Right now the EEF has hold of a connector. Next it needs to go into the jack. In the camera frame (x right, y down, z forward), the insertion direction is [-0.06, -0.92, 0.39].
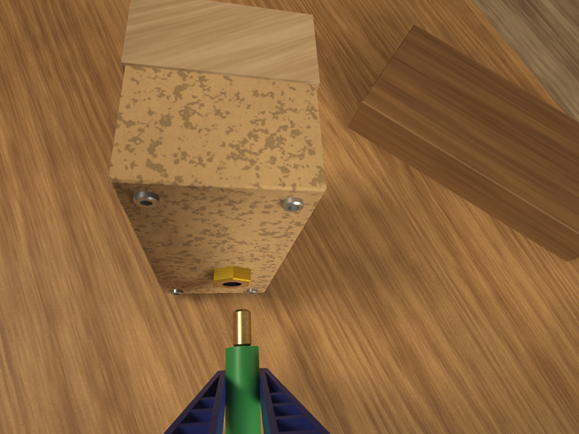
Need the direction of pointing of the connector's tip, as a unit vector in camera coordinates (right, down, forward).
[-0.06, -0.92, 0.39]
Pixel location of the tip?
(241,310)
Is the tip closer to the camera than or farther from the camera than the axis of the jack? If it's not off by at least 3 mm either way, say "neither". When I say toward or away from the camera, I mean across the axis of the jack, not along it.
neither
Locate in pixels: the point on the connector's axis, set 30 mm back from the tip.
(243,419)
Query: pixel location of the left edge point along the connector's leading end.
(235,310)
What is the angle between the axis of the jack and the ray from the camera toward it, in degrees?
77°
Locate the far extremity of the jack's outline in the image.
(232,286)
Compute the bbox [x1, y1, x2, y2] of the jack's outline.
[222, 281, 241, 286]
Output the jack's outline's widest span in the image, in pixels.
19 px
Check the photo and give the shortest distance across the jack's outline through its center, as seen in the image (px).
4 px
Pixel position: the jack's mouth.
(231,284)
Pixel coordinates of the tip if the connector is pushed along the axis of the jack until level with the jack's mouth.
(241,285)
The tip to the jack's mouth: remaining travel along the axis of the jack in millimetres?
7.8 mm
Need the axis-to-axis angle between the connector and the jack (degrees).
0°
